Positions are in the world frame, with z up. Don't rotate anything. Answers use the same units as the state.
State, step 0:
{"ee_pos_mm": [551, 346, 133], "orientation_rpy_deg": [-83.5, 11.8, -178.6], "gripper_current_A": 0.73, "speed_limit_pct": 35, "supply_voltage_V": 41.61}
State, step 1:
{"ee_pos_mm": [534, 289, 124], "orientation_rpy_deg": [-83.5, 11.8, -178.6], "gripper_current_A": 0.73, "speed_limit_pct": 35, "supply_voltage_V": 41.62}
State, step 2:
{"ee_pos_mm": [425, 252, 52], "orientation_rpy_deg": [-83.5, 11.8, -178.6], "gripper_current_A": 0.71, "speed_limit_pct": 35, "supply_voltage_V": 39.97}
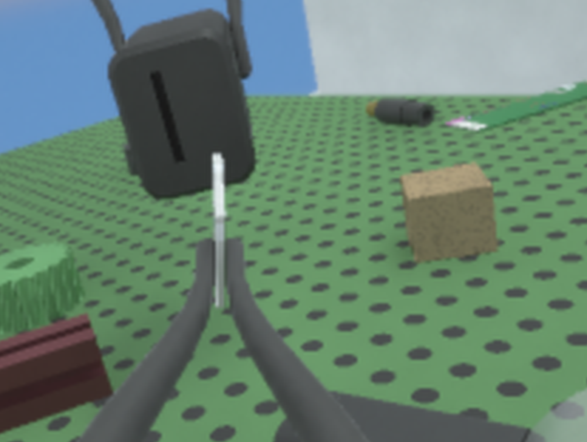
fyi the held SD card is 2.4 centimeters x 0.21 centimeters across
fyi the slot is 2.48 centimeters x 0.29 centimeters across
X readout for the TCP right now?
425
